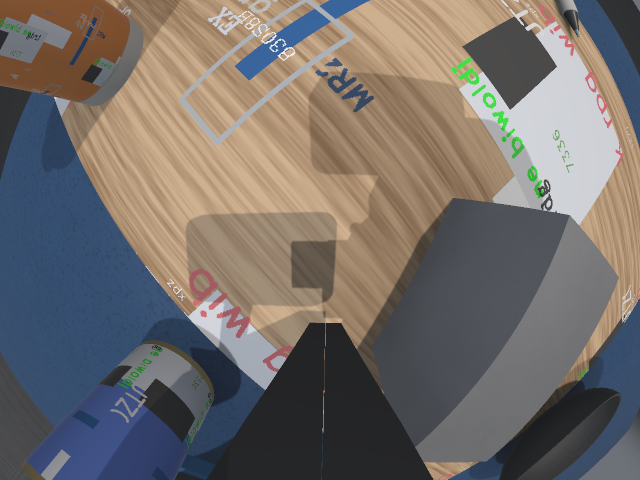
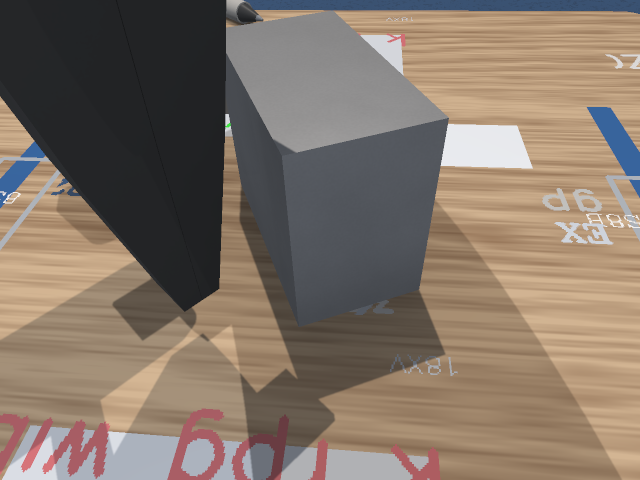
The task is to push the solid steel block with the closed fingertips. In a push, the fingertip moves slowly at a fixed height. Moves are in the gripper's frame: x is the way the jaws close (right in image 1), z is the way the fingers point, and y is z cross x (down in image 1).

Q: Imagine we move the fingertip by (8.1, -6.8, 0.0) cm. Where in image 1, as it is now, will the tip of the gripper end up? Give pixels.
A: (512, 184)

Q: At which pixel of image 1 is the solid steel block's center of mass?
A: (482, 326)

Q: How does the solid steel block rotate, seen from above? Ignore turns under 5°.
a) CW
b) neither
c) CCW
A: a

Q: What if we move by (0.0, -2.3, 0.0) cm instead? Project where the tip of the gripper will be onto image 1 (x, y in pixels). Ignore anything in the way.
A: (326, 287)

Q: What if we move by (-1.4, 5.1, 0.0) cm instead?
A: (296, 412)

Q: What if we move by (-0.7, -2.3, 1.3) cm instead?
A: (311, 276)

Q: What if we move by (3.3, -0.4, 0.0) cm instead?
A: (402, 328)
